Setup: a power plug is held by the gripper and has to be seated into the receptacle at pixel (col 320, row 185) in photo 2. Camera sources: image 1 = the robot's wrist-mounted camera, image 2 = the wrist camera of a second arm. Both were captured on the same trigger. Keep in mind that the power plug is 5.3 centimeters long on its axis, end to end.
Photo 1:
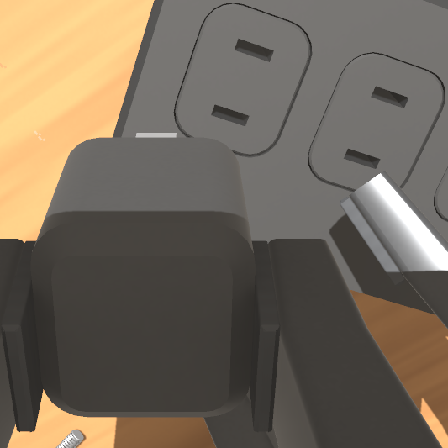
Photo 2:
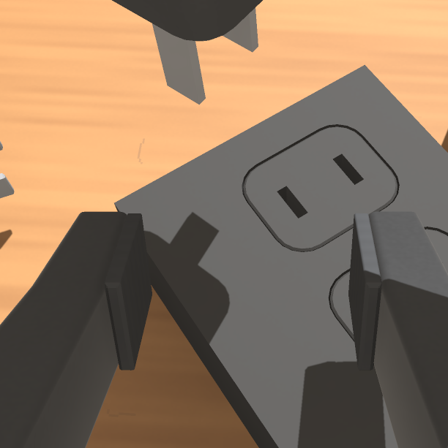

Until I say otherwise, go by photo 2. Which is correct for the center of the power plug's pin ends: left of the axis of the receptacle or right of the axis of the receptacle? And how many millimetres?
17.2 mm left
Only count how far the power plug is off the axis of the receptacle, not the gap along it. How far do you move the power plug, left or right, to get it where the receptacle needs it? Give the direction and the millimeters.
17.2 mm right
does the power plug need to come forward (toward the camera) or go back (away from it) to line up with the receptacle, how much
forward, 4.2 mm
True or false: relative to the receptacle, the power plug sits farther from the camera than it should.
True
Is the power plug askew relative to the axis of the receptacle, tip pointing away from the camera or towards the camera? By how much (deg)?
1.8 deg towards
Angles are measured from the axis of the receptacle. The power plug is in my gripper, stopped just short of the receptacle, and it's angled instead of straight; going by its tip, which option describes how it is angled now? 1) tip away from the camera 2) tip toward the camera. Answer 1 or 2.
2
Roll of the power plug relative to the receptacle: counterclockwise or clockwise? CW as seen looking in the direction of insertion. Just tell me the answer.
counterclockwise
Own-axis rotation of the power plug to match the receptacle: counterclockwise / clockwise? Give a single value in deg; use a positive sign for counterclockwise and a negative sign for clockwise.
-18.7
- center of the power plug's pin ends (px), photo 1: [157, 174]
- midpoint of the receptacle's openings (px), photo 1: [241, 83]
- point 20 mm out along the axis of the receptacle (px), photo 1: [252, 114]
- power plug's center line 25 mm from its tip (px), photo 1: [152, 236]
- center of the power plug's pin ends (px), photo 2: [213, 67]
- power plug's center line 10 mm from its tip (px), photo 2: [205, 16]
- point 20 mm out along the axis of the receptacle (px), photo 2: [325, 117]
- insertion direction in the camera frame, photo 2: [0.01, 0.42, 0.91]
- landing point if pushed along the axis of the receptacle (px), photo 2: [227, 169]
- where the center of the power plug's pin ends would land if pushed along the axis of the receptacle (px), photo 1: [156, 124]
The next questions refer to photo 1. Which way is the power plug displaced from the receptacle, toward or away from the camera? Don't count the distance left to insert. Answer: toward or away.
away
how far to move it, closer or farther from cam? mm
closer, 4.7 mm
